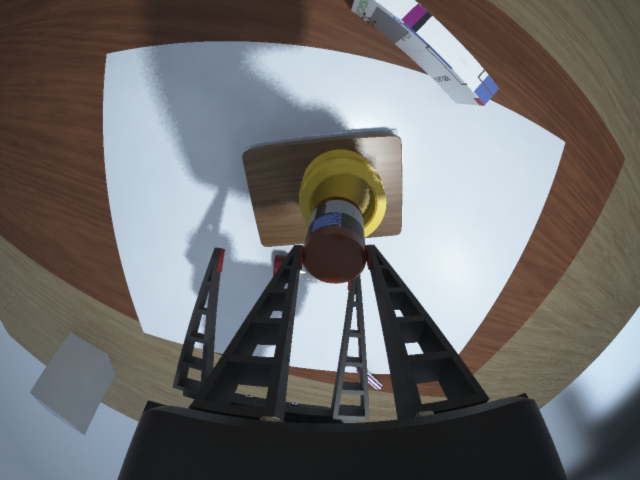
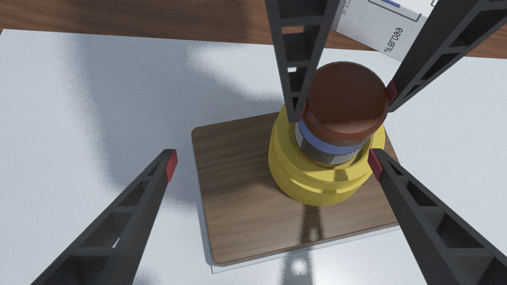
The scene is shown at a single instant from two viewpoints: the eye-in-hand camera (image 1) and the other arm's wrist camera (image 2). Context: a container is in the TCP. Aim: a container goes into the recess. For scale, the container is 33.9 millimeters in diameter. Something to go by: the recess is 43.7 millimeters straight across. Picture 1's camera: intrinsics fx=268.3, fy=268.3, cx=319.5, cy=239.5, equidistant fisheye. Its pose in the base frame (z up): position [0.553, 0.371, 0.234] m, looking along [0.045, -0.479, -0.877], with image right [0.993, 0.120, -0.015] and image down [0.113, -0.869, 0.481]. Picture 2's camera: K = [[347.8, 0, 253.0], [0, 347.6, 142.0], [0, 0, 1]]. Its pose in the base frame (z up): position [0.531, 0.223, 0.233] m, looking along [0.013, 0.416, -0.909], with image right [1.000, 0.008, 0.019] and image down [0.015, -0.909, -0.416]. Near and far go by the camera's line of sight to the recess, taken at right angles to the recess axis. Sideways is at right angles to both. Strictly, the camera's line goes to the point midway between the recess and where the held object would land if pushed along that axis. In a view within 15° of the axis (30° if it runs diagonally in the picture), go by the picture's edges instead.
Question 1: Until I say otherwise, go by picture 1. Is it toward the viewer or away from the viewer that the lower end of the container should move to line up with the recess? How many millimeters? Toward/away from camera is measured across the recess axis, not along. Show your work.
Picture 1: leading end at (337, 218), recess at (343, 205)
Picture 2: leading end at (327, 135), recess at (330, 129)
Let g be the gap along the axis, d the offset away from picture 1's camera, and s the offset to the right in picture 1
s ≈ -5.5 mm
In picture 1 it looks 7.5 mm out along the axis: 0.37 g + 0.93 d + 0.04 s = 7.5
In picture 2 it looks -3.2 mm out along the axis: 0.5 g - 0.63 d + 0.6 s = -3.2
Solving: g = 7.1 mm, d = 5.5 mm
Answer: toward, 5.5 mm

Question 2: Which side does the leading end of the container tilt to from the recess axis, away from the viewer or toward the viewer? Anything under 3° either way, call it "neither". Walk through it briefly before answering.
If it were straight, the container would be seen about 24° from end-on
It's seen about 30° from end-on
Its back end leans 30 - 24 = 6° away from the viewer, so its leading end points toward the viewer
Answer: toward

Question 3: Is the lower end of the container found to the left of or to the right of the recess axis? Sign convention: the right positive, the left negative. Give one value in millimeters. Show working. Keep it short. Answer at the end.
Leading end at (337, 218), recess at (343, 205)
Gap along the axis ≈ 7.1 mm
Pushed straight in, it lands at (336, 214)
Its miss has a component of 8.1 px to the left
Scale that way ≈ 1.48 px/mm
Offset = 8.1 / 1.48 = 5.5 mm
Answer: -5.5
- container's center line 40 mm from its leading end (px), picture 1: (334, 256)
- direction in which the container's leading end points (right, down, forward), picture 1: [0.09, -0.57, 0.82]
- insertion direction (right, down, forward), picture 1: [0.02, -0.48, 0.88]
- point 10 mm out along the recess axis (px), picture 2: (334, 121)
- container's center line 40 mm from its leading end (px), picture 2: (343, 103)
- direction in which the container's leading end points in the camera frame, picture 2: [0.04, 0.31, 0.95]
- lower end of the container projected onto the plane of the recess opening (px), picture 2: (324, 141)

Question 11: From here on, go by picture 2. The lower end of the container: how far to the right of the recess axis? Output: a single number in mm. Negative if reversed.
-0.2

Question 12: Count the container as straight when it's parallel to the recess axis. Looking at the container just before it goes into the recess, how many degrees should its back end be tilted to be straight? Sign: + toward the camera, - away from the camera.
-8°

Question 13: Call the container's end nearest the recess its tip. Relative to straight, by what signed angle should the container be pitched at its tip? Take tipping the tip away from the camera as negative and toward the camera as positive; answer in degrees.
+8°
